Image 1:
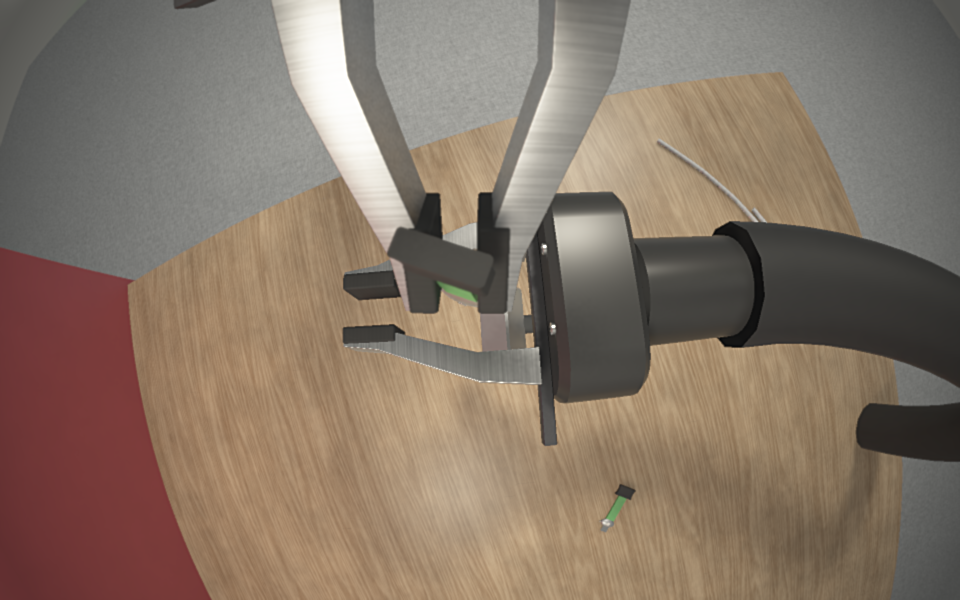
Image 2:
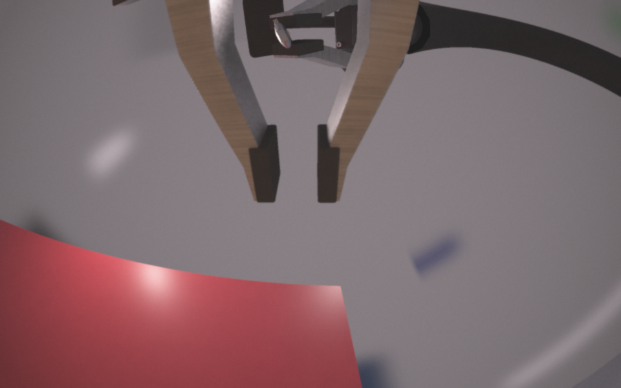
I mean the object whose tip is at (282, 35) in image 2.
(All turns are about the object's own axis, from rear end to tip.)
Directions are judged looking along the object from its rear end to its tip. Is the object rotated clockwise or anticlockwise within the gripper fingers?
Clockwise
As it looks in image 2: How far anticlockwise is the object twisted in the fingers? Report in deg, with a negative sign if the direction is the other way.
20
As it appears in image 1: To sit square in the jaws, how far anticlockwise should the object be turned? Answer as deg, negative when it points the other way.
20
